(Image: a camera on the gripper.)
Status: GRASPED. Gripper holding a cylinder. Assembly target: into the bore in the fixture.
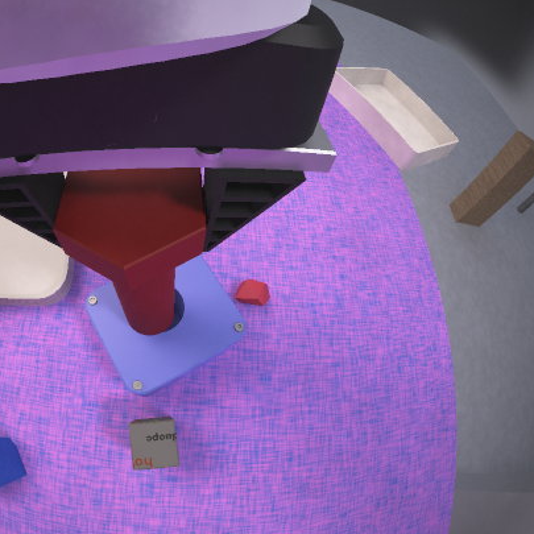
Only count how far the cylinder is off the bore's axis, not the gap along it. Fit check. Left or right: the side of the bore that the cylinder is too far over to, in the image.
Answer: Left

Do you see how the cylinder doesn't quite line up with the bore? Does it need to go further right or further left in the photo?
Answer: It needs to go further right.

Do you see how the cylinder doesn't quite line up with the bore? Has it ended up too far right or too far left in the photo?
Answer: It's ended up too far left.

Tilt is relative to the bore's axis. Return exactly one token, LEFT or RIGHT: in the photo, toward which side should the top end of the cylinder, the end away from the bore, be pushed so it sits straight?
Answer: RIGHT

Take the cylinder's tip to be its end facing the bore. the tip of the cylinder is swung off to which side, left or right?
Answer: right

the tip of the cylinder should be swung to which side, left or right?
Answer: left

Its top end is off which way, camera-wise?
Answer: Away from the camera.

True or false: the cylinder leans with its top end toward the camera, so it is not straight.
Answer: False

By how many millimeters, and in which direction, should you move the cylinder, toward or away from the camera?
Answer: 3.0 mm away from the camera

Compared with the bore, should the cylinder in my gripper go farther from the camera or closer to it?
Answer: It should go farther from the camera.
